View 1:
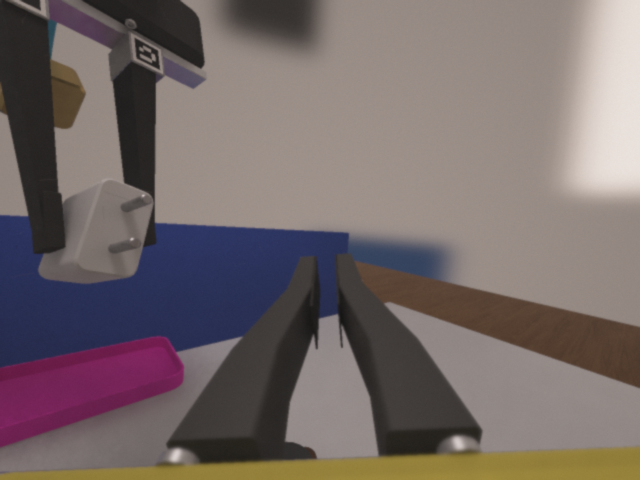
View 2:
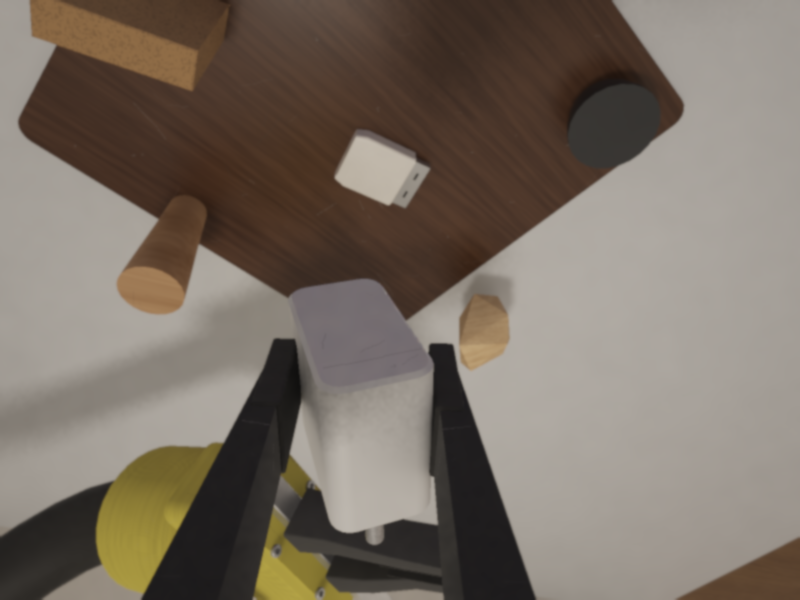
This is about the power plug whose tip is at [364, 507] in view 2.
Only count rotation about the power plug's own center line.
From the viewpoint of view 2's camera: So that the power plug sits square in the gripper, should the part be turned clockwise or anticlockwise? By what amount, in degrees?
Clockwise, 18 degrees
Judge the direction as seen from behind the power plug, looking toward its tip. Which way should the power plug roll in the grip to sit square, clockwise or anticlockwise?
Clockwise
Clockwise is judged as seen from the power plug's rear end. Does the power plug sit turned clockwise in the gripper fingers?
No
